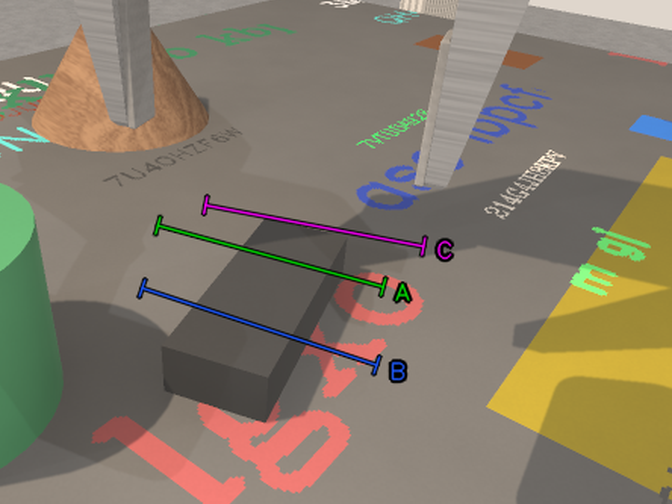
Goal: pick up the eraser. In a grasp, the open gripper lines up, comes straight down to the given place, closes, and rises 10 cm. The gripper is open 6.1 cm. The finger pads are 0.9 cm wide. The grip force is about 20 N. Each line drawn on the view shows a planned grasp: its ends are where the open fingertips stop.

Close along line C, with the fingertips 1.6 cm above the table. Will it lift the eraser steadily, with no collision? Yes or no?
No
